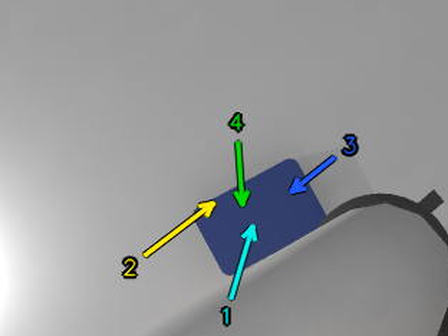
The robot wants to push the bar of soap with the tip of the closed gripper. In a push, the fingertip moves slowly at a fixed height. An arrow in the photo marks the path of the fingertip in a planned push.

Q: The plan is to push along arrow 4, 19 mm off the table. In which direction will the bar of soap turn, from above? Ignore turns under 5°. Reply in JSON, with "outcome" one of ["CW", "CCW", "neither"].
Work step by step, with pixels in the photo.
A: The push goes from (238, 142) to (242, 204).
In the photo, it goes mostly down.
The center of mass is at (261, 216).
The push's line passes left of the center of mass.
Pushing down, left of the center of mass, turns it counterclockwise.
Answer: {"outcome": "CCW"}
